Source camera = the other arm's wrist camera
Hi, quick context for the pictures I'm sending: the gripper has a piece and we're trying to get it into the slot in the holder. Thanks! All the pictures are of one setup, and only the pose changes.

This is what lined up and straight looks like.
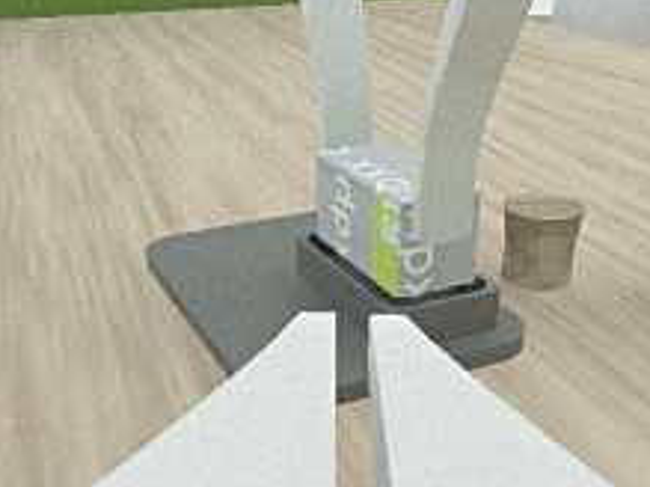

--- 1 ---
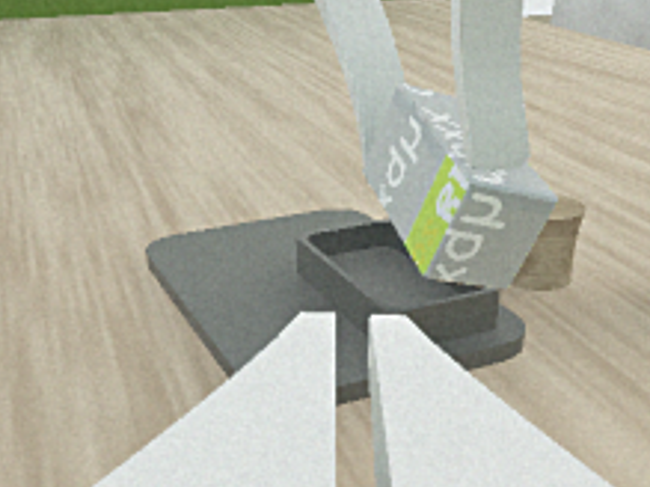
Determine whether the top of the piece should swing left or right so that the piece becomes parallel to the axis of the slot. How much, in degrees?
20.9 degrees left
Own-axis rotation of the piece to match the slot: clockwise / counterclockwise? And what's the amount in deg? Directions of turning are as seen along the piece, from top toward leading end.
7.8 degrees counterclockwise
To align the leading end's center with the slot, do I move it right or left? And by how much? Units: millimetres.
9.7 mm left
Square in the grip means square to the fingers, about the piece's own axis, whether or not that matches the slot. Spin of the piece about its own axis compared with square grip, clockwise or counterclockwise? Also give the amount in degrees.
0.9 degrees counterclockwise
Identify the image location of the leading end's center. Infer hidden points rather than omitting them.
(430, 227)
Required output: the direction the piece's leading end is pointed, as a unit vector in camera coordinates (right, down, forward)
[-0.34, 0.76, 0.56]
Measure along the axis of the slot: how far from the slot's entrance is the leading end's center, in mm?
15.8 mm

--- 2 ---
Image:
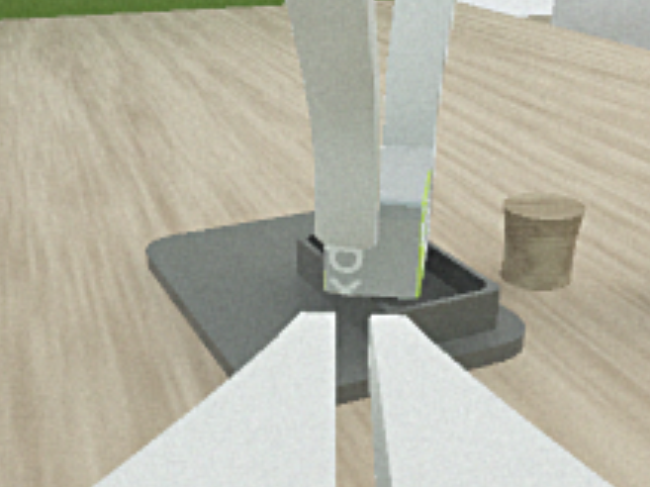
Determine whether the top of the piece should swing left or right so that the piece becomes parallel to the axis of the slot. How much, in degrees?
1.0 degrees left
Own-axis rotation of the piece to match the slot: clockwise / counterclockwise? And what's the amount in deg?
34.7 degrees counterclockwise
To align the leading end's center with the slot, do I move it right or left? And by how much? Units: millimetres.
2.8 mm right
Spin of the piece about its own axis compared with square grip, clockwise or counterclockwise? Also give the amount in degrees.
10.9 degrees counterclockwise
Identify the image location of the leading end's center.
(380, 260)
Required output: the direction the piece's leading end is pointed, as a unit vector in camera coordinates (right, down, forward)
[-0.01, 0.88, 0.48]
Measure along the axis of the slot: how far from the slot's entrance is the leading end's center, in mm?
0.8 mm

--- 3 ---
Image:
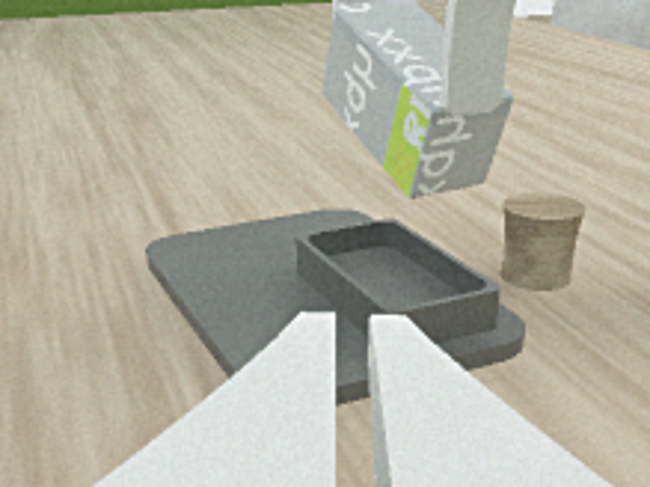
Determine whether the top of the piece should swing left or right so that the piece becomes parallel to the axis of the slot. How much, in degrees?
10.3 degrees left
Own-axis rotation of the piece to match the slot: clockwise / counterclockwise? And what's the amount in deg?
3.1 degrees clockwise
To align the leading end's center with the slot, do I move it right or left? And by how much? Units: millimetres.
1.3 mm left
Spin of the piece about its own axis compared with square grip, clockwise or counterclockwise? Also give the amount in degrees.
3.1 degrees counterclockwise
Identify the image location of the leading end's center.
(400, 137)
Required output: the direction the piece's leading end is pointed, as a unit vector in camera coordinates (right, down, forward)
[-0.15, 0.67, 0.73]
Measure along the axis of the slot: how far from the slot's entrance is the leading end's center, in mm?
32.1 mm

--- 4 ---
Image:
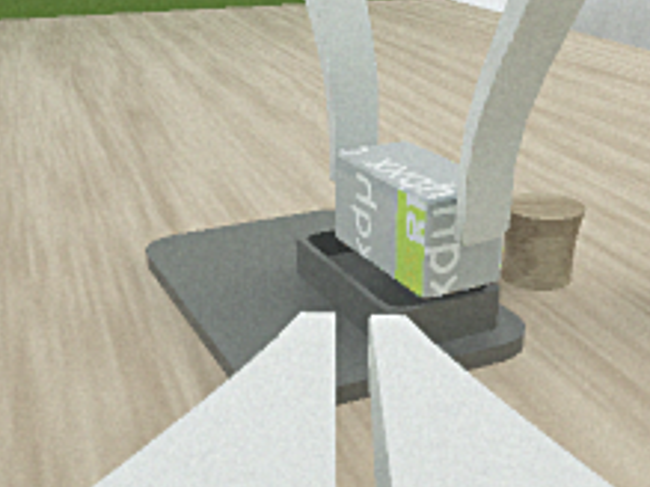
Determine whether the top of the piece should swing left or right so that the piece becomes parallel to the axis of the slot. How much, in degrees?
0.3 degrees right
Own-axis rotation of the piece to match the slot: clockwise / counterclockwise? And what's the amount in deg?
0.6 degrees clockwise
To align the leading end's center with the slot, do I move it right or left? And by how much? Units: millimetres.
5.8 mm left
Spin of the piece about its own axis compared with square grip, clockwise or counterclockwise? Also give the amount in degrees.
7.2 degrees clockwise
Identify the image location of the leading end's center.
(412, 258)
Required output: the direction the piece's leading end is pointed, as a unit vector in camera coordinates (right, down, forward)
[0.01, 0.88, 0.47]
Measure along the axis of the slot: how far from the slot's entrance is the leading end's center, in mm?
1.6 mm

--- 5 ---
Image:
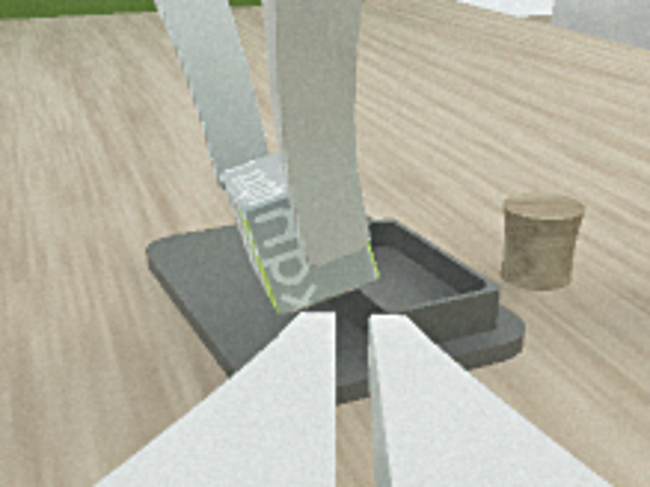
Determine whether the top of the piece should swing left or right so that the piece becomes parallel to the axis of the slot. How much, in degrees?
16.3 degrees right
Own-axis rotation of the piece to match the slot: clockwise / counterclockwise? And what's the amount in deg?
11.6 degrees counterclockwise
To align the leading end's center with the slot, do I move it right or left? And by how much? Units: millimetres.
21.0 mm right
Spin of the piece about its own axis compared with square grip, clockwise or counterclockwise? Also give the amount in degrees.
10.4 degrees clockwise
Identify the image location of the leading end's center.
(309, 269)
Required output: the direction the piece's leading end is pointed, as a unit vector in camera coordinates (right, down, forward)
[0.29, 0.87, 0.40]
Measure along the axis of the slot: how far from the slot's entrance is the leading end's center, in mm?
8.3 mm

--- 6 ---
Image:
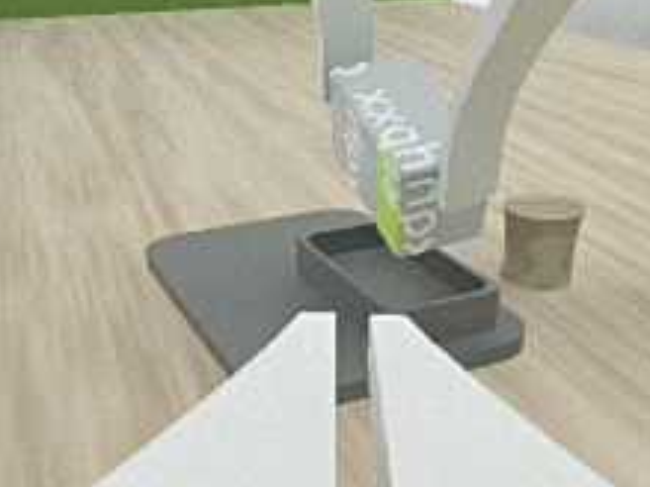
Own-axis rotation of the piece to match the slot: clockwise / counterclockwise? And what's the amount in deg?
6.6 degrees counterclockwise
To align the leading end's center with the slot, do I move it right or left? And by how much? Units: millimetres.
2.7 mm left
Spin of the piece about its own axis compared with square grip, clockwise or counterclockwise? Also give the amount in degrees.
10.7 degrees clockwise
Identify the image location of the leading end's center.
(403, 191)
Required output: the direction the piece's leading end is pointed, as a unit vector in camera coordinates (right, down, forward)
[0.03, 0.67, 0.74]
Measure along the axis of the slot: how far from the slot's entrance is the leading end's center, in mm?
19.3 mm

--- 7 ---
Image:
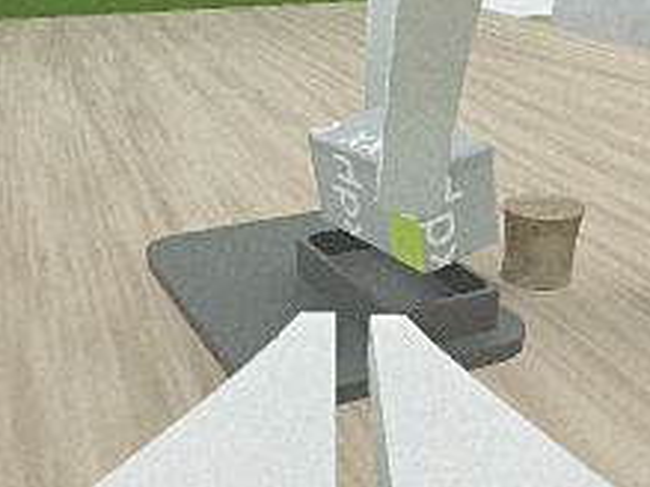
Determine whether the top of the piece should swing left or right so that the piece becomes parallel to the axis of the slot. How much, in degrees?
8.6 degrees right
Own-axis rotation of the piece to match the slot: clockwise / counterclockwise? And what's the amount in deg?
5.7 degrees clockwise
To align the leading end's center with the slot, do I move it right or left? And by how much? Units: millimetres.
3.6 mm left
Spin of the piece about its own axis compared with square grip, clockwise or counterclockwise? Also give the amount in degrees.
28.6 degrees counterclockwise
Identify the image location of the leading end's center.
(405, 228)
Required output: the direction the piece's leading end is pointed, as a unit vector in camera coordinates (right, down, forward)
[0.16, 0.83, 0.53]
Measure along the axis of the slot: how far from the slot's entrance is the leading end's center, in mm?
11.3 mm
